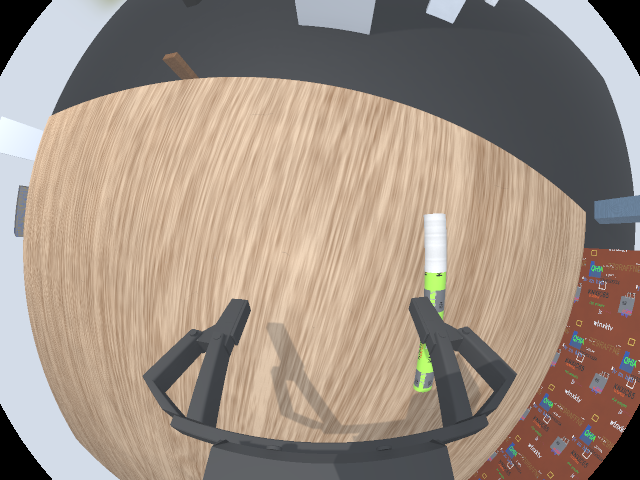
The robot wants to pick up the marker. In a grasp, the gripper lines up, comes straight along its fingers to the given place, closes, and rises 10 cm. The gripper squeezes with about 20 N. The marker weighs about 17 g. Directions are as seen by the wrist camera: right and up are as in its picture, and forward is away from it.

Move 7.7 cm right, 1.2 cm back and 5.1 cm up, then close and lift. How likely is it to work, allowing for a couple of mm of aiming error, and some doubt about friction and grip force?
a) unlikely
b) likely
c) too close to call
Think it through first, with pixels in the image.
Open fingertips: [380, 220] and [511, 222]
Their height above the table: 3.5 cm
Way in: clear.
Between the pads: nothing. They close 1.9 cm short of it.
Answer: a
